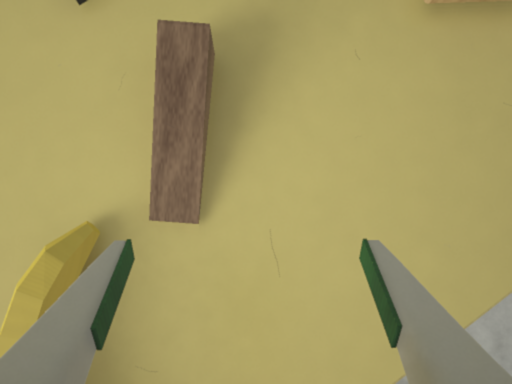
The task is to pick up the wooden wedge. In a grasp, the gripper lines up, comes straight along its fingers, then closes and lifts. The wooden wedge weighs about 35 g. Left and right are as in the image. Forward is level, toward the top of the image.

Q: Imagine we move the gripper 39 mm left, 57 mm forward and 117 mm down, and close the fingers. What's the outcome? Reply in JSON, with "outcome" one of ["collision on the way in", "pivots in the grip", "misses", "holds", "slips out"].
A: {"outcome": "holds"}
